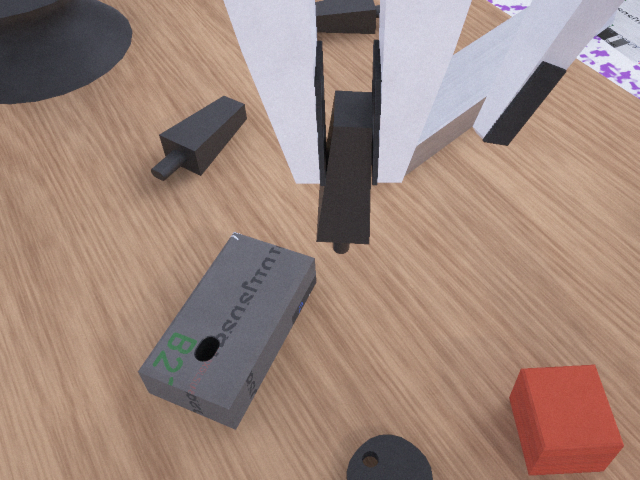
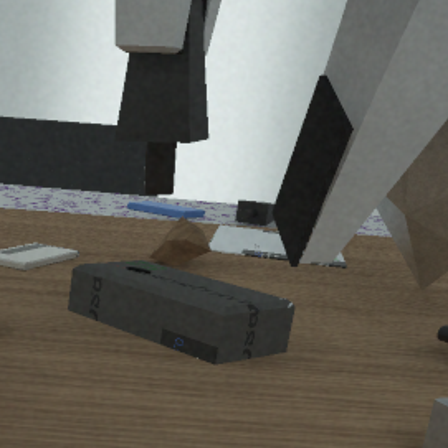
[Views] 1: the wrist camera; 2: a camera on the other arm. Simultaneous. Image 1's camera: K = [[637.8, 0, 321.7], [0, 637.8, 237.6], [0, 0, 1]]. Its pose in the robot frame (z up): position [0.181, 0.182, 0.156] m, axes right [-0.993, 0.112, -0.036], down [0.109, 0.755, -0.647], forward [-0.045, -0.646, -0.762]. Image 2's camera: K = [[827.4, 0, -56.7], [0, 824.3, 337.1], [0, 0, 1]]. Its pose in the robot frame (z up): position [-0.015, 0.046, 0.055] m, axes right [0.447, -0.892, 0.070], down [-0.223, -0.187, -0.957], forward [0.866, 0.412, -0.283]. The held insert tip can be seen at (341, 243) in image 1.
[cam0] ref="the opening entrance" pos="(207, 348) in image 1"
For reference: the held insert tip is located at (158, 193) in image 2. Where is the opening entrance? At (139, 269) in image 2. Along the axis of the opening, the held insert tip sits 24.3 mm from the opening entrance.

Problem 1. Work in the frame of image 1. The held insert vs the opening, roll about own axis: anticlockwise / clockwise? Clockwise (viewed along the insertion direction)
Anticlockwise
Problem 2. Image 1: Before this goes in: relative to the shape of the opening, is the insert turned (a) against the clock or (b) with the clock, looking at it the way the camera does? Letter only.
a
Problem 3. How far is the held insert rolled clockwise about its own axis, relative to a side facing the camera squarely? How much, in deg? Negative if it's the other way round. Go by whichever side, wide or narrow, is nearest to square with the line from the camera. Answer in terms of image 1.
-3
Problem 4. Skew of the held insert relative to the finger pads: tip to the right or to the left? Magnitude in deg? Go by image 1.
Left, 4°
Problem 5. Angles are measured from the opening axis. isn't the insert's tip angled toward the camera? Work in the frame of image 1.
no
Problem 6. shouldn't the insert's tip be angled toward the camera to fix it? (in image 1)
yes
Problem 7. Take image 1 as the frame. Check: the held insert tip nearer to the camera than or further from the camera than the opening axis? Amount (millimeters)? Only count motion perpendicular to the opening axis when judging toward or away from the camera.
Further, 7.1 mm
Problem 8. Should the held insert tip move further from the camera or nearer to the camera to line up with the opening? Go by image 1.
Nearer
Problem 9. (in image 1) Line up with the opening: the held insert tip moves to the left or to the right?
Left
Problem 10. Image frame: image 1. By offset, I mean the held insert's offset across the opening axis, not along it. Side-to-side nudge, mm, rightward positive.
-37.1 mm
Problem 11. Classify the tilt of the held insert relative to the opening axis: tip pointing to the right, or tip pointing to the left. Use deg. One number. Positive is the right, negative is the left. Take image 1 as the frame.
-3
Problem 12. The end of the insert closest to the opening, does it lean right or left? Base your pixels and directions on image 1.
It leans left.
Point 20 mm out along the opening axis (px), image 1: (192, 304)
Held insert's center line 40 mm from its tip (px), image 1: (352, 120)
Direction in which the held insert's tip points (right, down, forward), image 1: [-0.03, 0.60, 0.80]
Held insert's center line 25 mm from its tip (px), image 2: (165, 74)
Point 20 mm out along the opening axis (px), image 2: (149, 195)
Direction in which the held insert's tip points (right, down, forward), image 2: [0.02, 0.95, 0.30]
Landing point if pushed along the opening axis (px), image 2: (143, 300)
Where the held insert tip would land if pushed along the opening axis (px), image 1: (342, 301)
